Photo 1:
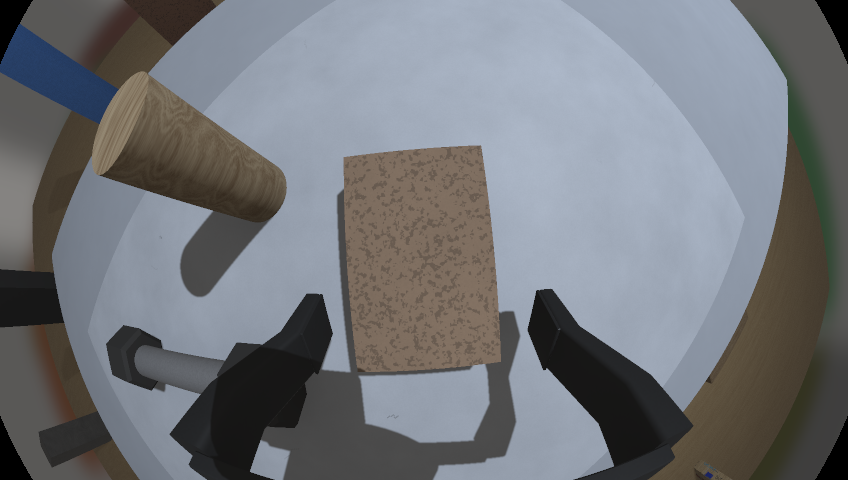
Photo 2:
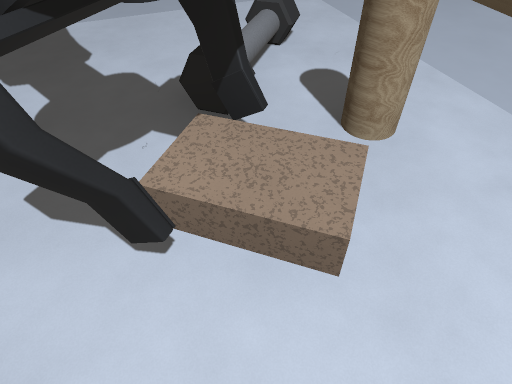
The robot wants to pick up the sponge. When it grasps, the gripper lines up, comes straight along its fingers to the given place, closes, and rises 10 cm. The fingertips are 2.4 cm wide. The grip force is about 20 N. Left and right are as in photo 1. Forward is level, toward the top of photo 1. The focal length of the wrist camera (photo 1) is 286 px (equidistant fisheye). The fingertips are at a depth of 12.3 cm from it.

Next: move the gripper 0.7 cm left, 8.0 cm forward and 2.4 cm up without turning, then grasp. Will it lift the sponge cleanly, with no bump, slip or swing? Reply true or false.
false

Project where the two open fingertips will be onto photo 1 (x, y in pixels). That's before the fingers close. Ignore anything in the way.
(303, 129) and (525, 121)

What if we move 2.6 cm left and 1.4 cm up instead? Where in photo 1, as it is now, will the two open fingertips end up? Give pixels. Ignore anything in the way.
(265, 314) and (482, 318)

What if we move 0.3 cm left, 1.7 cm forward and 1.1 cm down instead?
(330, 277) and (519, 273)

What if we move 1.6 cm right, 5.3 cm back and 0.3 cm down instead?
(367, 415) and (551, 405)

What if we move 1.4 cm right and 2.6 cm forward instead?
(355, 258) and (557, 253)

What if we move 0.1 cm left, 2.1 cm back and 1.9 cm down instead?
(339, 347) and (516, 344)
